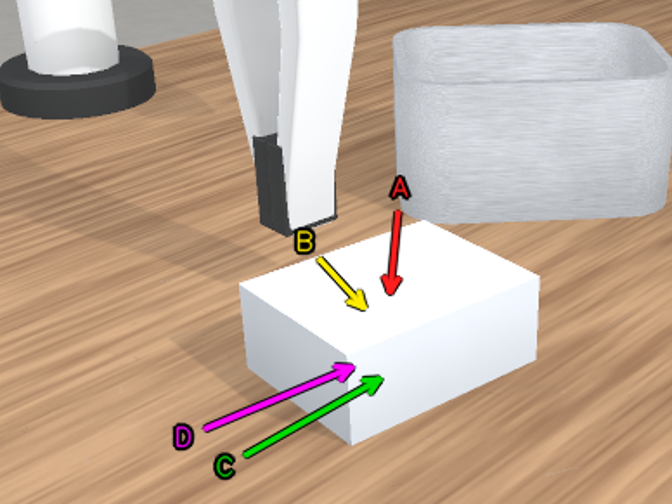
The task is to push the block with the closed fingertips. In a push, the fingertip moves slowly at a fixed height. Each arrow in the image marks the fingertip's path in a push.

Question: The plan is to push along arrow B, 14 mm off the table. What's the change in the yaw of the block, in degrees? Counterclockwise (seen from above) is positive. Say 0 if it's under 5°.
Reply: 0
